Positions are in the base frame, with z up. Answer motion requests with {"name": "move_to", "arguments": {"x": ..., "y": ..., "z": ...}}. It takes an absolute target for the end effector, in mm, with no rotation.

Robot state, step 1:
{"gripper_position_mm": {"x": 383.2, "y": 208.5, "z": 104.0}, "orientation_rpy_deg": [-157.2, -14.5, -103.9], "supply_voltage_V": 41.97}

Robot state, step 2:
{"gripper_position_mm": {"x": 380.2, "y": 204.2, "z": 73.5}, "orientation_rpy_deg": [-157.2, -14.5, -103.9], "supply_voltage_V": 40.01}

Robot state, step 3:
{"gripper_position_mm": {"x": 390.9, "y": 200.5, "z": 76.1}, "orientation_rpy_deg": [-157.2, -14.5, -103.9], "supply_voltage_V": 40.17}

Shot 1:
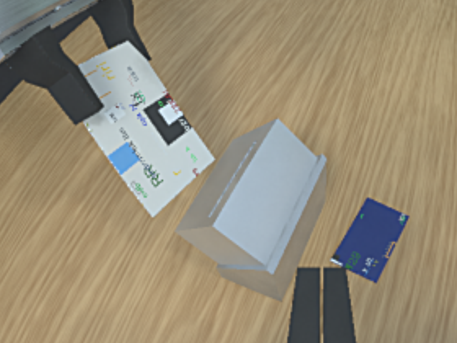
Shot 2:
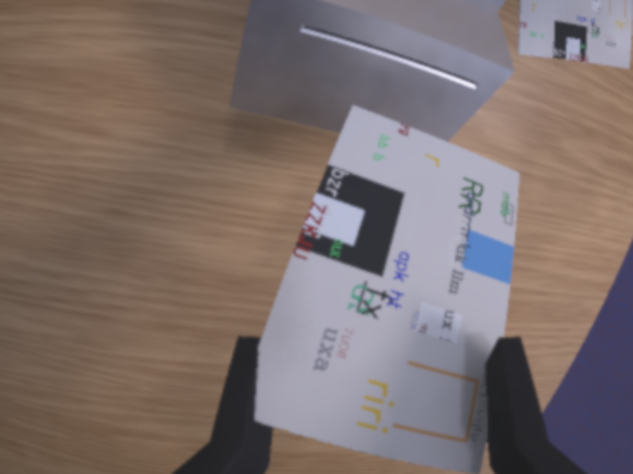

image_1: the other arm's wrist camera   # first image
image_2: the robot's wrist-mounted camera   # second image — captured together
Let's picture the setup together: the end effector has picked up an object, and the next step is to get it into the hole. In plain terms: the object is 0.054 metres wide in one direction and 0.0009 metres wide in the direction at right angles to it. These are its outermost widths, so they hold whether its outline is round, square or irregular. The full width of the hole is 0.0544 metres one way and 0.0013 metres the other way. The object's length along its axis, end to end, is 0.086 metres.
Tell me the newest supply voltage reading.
40.17 V

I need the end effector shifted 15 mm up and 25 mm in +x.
{"name": "move_to", "arguments": {"x": 415.9, "y": 200.5, "z": 91.1}}
